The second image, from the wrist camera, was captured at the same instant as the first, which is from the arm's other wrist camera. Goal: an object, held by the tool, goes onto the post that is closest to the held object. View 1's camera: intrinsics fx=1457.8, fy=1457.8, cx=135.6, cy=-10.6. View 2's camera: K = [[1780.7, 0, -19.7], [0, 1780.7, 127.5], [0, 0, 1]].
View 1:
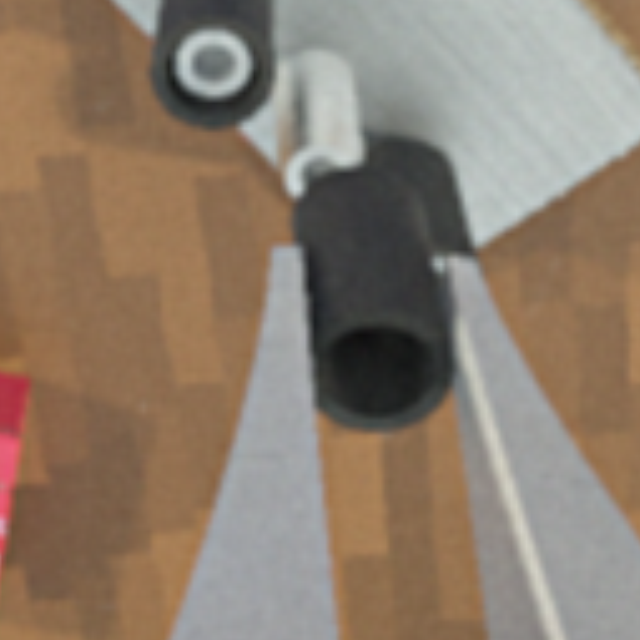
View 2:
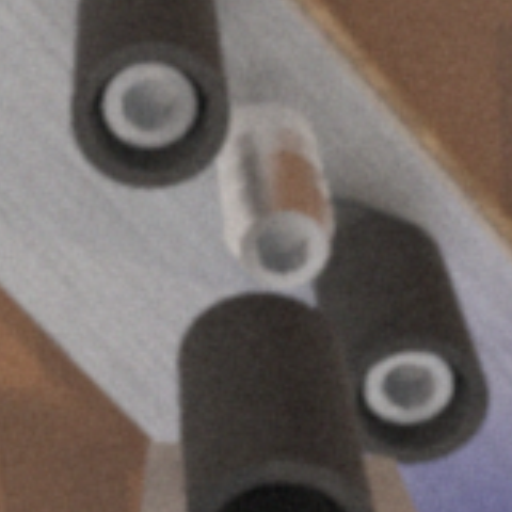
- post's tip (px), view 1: (321, 175)
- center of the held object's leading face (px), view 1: (357, 219)
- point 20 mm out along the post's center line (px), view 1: (328, 260)
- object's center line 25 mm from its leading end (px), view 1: (373, 346)
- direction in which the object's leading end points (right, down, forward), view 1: [0.06, -0.41, 0.91]
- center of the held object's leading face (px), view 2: (259, 361)
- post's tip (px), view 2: (283, 250)
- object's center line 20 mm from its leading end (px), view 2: (273, 477)
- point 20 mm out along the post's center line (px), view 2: (300, 346)
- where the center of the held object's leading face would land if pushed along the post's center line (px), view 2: (248, 280)
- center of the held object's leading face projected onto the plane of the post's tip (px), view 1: (348, 151)
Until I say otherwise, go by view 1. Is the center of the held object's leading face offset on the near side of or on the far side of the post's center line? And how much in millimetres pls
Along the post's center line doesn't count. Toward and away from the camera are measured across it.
near side, 3.4 mm
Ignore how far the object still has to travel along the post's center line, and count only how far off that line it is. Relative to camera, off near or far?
Near
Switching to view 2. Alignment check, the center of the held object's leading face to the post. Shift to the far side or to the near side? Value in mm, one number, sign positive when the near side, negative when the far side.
+3.2
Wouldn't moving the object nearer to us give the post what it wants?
Yes
